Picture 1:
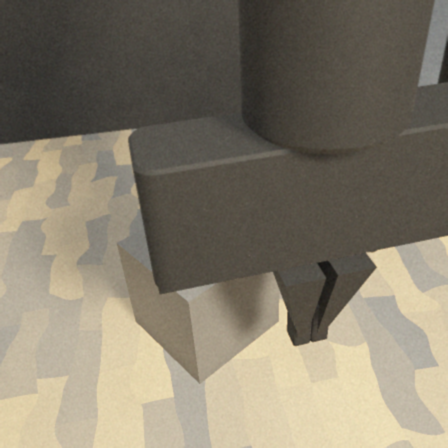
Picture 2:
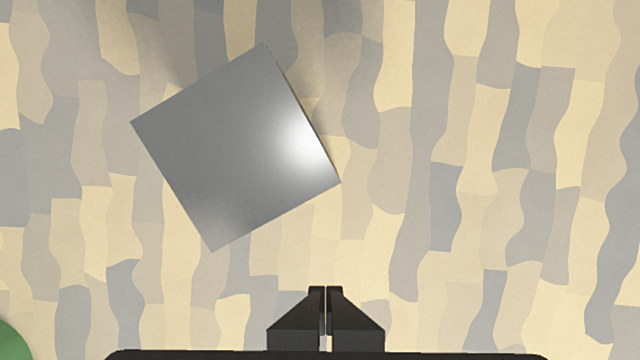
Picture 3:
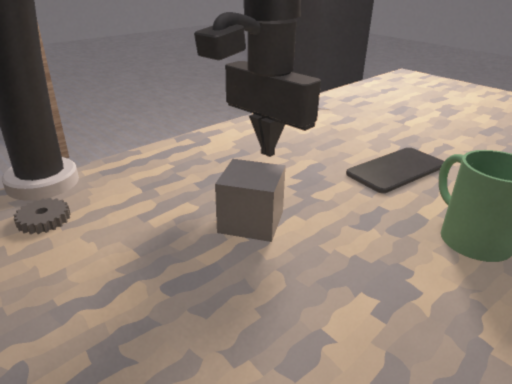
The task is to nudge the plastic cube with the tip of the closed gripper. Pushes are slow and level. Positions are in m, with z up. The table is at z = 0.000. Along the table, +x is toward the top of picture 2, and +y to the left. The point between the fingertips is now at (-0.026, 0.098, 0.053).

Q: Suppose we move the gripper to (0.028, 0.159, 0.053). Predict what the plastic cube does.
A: It slides, and turns clockwise by about 45° (seen from above).
